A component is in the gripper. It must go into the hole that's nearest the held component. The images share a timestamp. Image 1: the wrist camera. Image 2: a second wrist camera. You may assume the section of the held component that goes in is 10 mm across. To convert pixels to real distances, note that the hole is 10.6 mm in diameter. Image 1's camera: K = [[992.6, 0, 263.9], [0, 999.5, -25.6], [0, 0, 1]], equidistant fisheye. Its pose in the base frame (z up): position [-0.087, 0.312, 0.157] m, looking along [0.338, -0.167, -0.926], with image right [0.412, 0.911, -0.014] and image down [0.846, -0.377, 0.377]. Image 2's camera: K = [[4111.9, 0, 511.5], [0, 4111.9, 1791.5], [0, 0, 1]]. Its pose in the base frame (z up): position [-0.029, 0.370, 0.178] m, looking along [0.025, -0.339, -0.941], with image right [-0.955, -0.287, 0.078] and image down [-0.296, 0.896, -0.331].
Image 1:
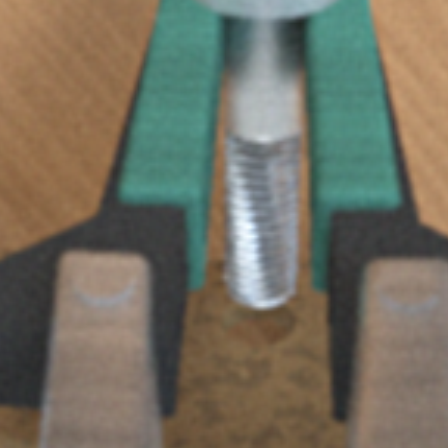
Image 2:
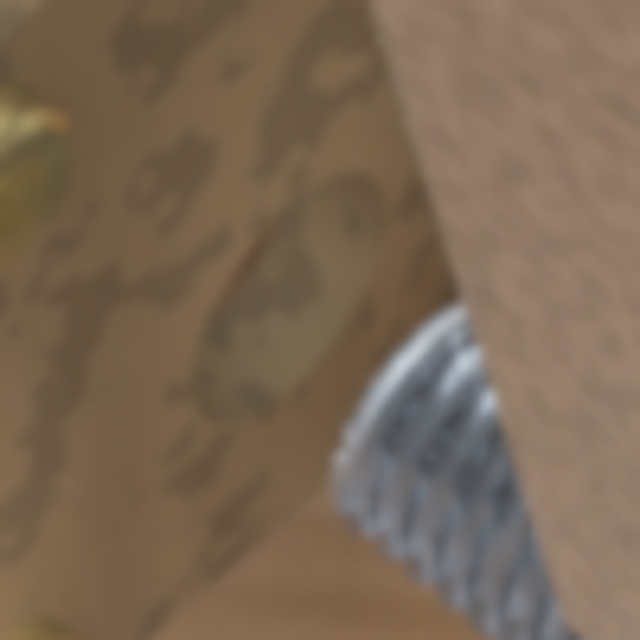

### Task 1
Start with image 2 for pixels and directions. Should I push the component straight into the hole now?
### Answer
Yes. It's lined up and straight, so slide it straight in.
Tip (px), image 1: (260, 285)
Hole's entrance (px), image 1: (257, 320)
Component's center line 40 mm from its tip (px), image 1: (264, 20)
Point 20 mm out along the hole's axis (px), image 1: (259, 206)
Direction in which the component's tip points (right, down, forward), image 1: [-0.01, 0.93, 0.38]
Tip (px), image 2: (413, 407)
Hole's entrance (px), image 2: (289, 300)
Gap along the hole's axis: 6.5 mm
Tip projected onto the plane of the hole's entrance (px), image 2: (284, 304)
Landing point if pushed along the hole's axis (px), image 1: (259, 320)
